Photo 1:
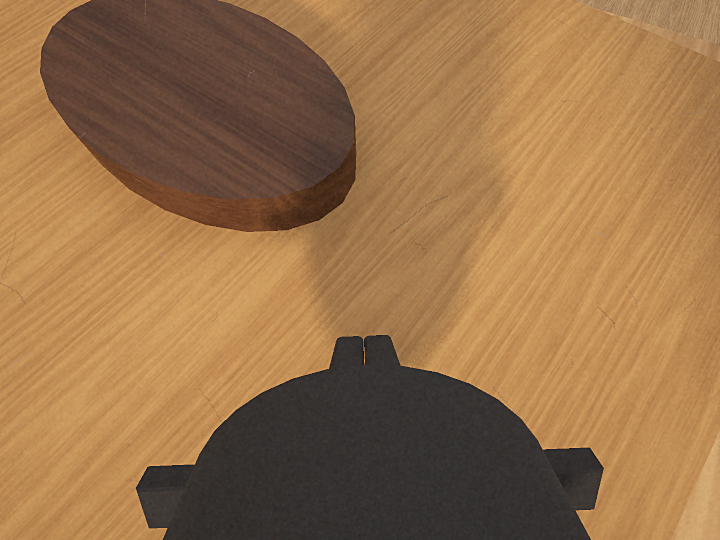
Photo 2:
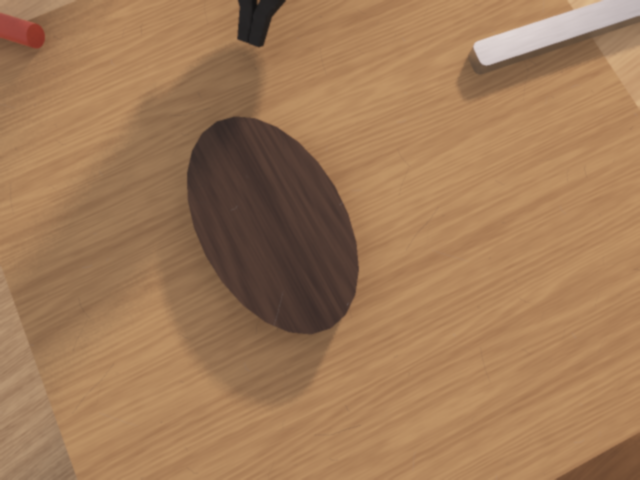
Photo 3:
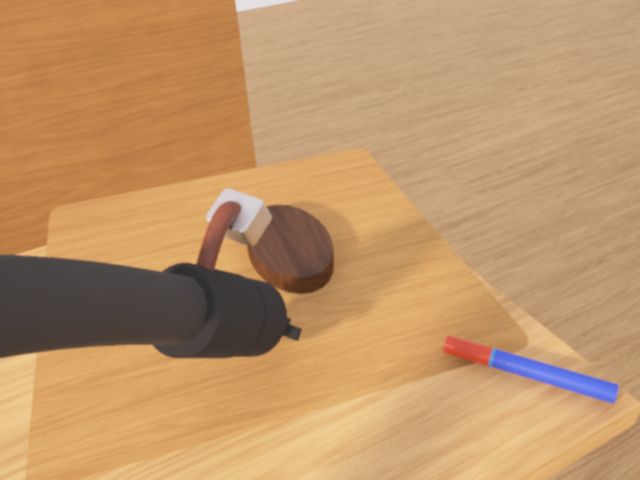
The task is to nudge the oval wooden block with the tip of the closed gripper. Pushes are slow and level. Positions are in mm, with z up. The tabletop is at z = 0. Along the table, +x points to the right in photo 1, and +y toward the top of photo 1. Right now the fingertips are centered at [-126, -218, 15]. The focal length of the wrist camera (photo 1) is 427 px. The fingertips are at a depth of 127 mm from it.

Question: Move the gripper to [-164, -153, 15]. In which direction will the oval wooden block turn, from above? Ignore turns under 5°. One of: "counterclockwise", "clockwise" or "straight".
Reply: straight

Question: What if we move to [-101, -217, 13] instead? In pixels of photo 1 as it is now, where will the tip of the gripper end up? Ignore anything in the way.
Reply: [444, 347]

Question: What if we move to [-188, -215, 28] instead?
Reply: [137, 329]
